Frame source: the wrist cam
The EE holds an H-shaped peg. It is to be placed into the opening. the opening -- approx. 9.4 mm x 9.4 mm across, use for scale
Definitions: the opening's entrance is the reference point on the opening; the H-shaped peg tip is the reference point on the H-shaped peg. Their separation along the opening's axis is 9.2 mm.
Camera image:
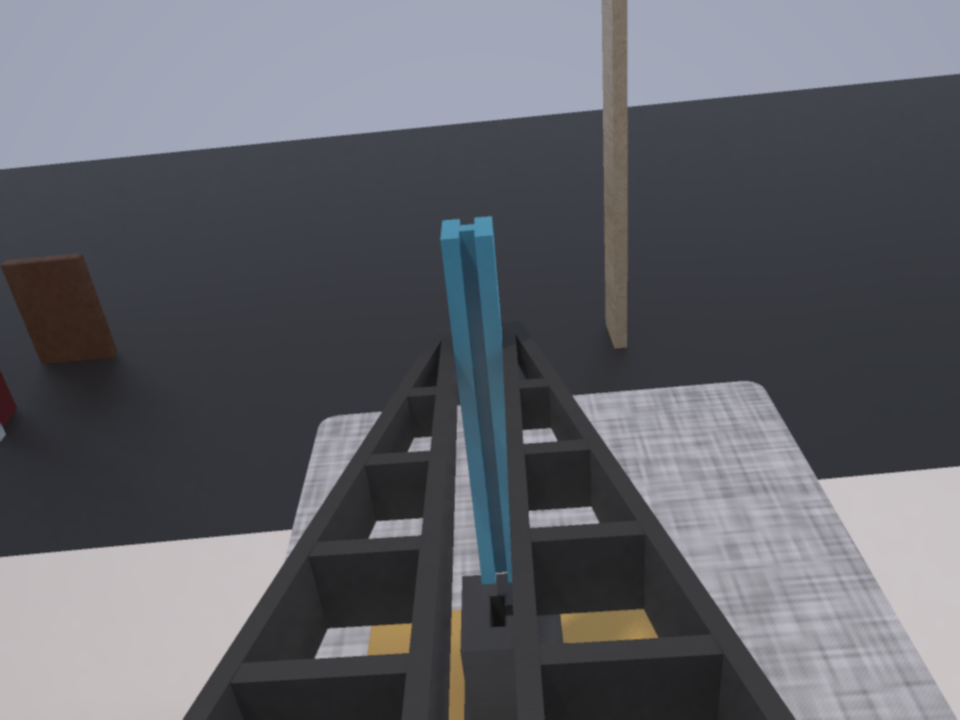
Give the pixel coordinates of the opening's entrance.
[510, 608]
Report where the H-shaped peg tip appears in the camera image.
[501, 568]
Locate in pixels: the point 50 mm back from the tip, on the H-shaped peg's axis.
[482, 384]
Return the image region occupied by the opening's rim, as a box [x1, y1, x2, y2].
[489, 592, 531, 626]
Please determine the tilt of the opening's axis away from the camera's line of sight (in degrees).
43°
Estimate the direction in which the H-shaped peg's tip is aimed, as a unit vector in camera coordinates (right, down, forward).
[0.09, 0.86, 0.51]
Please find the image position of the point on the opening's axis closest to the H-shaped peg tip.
[507, 580]
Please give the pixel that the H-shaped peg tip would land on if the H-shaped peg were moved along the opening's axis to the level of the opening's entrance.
[504, 596]
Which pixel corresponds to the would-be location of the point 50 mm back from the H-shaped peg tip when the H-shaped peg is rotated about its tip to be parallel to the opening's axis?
[482, 384]
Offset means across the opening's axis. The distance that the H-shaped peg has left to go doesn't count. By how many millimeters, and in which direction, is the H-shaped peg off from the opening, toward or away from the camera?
4 mm away from the camera
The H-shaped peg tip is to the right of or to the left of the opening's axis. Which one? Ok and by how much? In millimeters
left, 1 mm
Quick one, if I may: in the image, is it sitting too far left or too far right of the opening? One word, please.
left
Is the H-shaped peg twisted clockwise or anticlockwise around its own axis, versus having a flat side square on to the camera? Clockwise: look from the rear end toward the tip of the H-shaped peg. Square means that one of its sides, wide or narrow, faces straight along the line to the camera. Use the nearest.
clockwise
